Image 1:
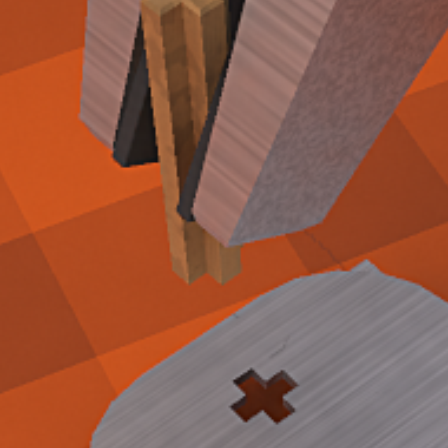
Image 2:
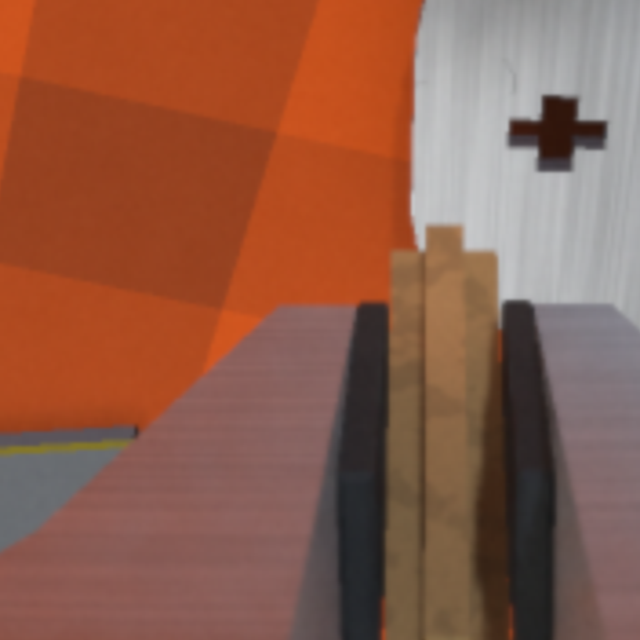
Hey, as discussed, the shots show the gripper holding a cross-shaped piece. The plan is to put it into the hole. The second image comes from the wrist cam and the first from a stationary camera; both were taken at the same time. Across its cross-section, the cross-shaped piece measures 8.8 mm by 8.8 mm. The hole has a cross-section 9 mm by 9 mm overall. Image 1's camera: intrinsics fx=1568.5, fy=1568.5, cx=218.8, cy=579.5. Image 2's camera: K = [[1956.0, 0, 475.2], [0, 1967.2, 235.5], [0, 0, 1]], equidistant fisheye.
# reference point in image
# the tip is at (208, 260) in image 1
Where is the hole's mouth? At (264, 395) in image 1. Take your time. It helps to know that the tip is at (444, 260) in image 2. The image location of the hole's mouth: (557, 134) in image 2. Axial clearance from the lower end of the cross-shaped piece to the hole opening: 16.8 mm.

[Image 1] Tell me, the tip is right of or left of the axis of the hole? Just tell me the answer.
left
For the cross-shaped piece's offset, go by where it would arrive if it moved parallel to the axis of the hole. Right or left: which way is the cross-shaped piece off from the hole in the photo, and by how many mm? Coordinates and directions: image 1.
Left, 5.9 mm
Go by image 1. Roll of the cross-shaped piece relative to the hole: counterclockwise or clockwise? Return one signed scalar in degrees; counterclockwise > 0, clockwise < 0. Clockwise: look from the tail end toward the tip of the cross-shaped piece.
+2.0
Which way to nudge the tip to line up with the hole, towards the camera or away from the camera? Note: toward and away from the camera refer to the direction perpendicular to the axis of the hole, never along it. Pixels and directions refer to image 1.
towards
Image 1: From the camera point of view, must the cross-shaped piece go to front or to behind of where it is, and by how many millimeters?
To front, 8.5 mm
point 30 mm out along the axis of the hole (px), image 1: (257, 235)
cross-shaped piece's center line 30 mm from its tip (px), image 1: (191, 70)
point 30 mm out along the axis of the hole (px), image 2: (575, 381)
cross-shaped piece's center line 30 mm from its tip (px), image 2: (446, 548)
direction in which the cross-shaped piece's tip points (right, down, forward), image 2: [-0.02, -0.69, 0.72]
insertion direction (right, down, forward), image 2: [-0.02, -0.69, 0.73]
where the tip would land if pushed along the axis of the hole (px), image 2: (443, 129)
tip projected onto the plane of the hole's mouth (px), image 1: (215, 346)
